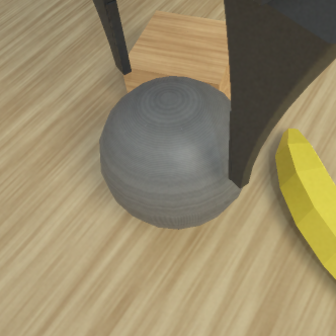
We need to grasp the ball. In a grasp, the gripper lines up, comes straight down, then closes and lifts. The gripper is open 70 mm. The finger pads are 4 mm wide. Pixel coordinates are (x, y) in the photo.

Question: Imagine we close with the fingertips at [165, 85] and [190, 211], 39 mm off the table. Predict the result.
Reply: It's held firmly, and lifts cleanly.
